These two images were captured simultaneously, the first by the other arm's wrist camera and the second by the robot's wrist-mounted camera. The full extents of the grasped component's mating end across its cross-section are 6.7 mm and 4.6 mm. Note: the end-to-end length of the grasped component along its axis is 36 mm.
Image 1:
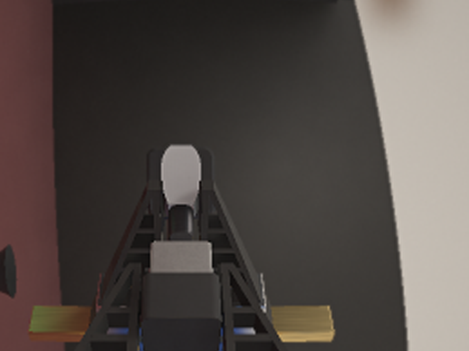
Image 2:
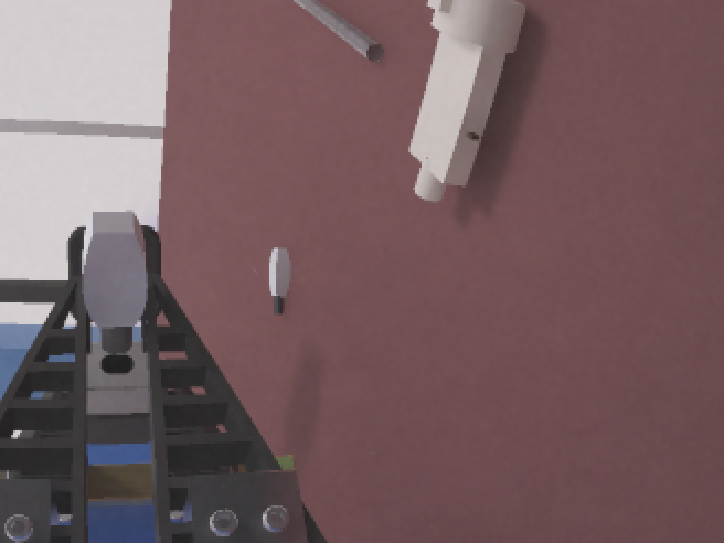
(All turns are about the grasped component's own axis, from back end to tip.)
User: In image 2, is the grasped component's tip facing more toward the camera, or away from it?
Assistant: away

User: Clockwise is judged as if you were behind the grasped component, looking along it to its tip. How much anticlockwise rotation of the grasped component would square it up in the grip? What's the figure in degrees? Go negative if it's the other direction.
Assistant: 0.0
